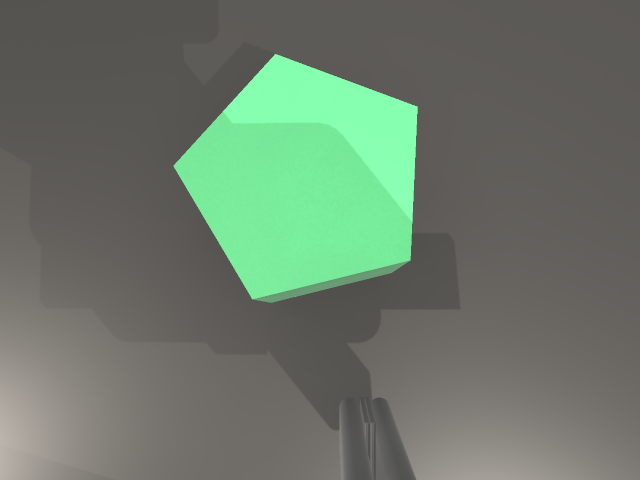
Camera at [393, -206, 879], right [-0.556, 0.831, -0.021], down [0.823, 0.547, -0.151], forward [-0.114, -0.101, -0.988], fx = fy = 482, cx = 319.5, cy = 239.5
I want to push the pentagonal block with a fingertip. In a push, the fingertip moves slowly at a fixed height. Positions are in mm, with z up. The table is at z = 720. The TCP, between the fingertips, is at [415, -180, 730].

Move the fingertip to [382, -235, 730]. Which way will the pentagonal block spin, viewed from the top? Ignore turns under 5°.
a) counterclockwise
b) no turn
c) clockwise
c
